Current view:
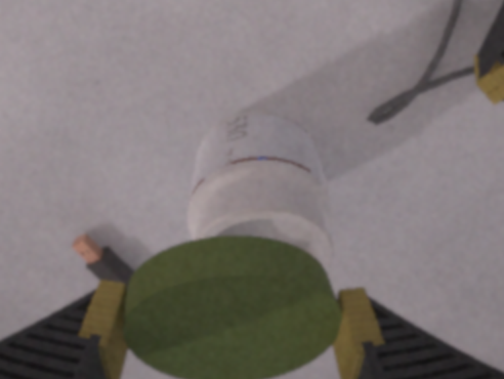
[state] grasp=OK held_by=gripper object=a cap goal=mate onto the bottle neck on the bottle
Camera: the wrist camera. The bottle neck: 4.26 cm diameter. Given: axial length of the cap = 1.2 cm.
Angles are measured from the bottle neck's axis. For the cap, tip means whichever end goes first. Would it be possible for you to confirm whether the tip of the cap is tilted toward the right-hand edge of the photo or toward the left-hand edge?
It is tilted toward the left-hand edge.

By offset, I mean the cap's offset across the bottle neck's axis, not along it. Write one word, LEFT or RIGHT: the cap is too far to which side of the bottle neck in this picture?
LEFT

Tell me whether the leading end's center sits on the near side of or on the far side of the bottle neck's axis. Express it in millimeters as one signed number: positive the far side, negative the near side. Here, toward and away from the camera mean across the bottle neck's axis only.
-12.8

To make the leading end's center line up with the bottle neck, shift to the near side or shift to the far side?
far side
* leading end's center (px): [229, 300]
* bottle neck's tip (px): [263, 260]
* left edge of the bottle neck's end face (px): [194, 260]
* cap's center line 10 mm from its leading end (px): [233, 331]
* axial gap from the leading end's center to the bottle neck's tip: 27.5 mm
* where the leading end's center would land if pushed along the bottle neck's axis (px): [231, 231]
